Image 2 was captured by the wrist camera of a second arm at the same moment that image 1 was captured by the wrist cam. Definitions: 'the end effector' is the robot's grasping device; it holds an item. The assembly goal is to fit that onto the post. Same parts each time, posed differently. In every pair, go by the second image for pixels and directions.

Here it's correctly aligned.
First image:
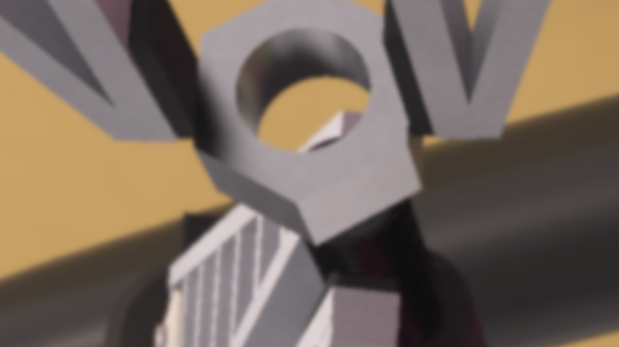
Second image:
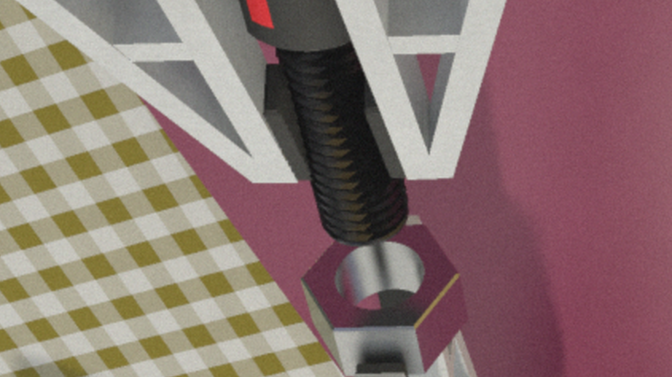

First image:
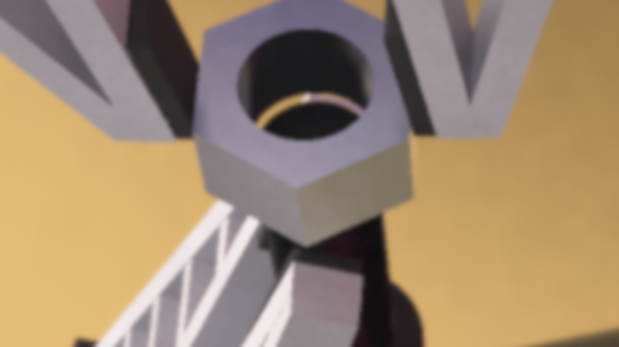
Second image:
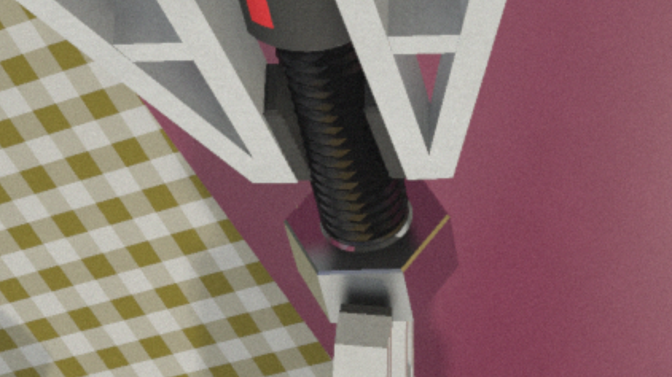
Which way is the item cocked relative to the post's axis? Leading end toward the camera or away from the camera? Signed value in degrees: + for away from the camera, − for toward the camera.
0
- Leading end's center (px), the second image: (366, 217)
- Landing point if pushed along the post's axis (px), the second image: (366, 216)
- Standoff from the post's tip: 0 mm

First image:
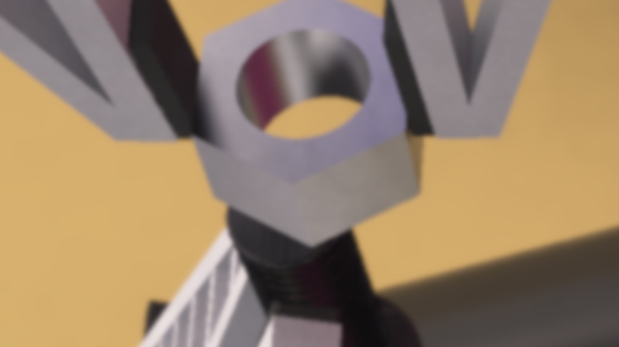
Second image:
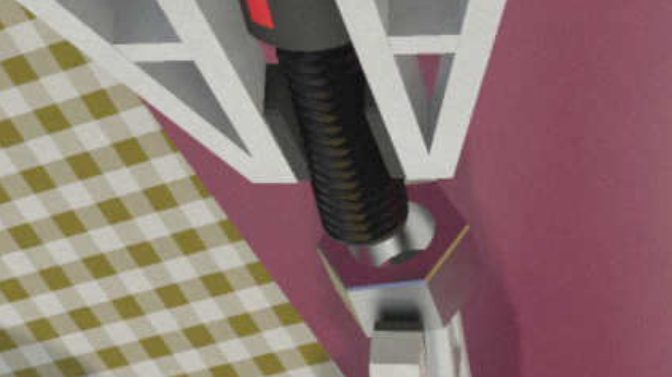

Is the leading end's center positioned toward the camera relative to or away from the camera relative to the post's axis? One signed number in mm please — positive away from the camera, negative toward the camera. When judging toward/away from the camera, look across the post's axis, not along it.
4

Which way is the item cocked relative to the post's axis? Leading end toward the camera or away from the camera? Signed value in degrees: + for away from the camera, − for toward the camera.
2
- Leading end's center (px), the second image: (391, 233)
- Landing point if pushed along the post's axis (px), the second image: (381, 186)
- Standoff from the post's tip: 8 mm

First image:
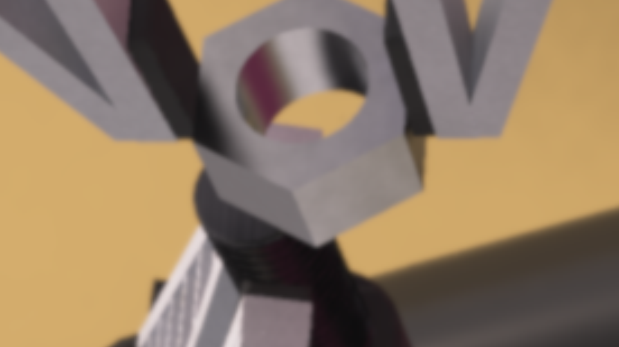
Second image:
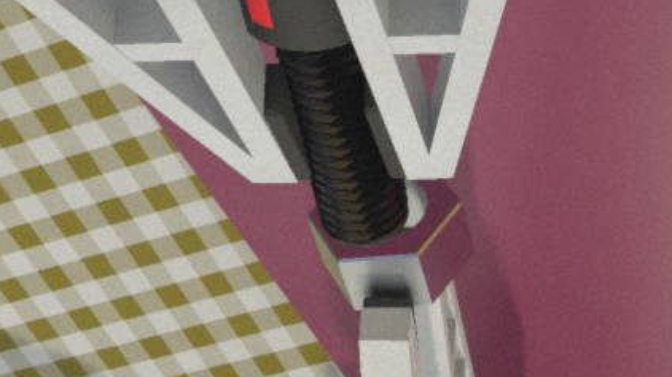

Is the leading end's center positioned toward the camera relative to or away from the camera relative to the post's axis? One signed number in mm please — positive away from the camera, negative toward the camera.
7

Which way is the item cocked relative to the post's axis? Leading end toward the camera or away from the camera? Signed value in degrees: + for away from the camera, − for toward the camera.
2
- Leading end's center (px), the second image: (383, 207)
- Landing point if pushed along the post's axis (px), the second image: (374, 167)
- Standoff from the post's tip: 7 mm
